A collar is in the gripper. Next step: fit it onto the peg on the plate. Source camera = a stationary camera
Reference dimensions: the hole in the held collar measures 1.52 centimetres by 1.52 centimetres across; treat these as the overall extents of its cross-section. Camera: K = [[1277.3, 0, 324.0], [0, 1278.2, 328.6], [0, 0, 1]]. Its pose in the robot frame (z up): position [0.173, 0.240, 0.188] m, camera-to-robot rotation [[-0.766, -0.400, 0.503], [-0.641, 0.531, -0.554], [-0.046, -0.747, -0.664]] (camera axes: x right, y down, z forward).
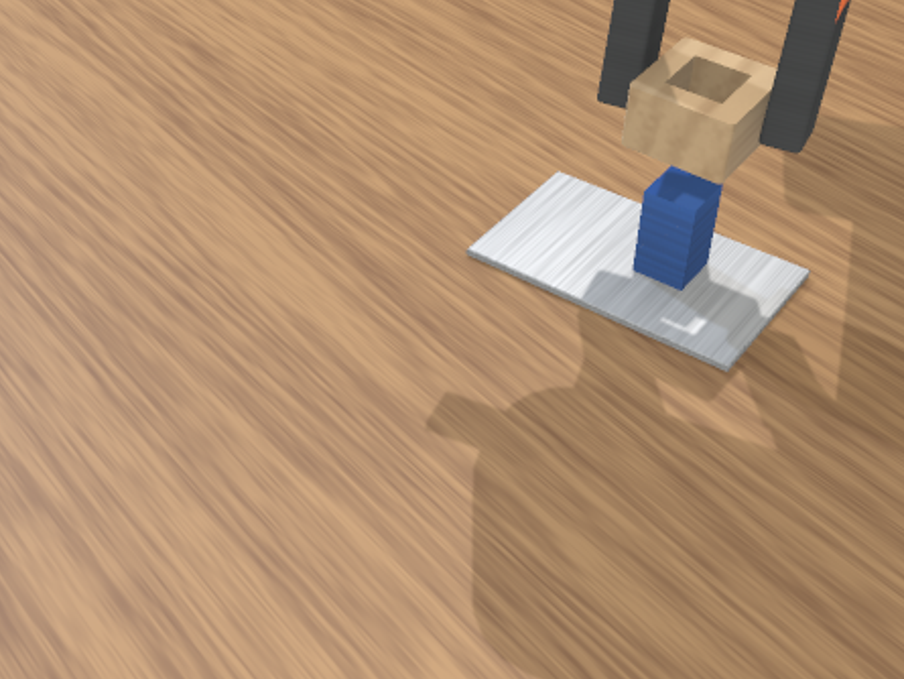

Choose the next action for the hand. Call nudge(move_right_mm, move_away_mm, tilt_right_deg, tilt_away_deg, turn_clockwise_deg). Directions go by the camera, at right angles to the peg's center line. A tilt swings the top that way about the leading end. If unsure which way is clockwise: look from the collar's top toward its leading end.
nudge(-1.0, -4.8, -1, 2, 0)
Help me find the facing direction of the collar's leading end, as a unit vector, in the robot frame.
[0.03, -0.02, -1.00]
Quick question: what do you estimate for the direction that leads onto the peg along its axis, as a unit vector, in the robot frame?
[0.00, 0.00, -1.00]
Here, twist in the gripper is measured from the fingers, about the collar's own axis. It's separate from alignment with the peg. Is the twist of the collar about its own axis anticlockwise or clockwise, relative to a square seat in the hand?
clockwise
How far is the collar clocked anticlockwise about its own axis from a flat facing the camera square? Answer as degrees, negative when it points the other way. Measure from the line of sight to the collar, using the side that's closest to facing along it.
-22
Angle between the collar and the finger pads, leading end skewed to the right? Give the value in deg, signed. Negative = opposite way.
0
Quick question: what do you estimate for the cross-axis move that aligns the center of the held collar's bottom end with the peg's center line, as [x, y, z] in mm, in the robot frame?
[-0.9, 4.9, 0.0]
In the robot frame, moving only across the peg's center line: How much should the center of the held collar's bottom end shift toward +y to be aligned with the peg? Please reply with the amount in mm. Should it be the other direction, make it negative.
+4.9
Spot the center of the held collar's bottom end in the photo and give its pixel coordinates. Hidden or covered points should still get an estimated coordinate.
[696, 138]
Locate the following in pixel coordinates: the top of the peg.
[683, 187]
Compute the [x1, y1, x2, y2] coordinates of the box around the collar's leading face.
[618, 94, 773, 186]
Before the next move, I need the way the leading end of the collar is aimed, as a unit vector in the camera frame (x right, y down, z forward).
[0.04, 0.72, 0.69]
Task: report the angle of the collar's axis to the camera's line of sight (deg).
56
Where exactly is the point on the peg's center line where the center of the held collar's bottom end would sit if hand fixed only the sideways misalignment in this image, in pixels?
[690, 148]
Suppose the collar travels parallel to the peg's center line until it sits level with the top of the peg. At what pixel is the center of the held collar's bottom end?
[689, 177]
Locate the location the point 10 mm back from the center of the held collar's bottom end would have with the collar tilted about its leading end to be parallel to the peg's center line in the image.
[702, 104]
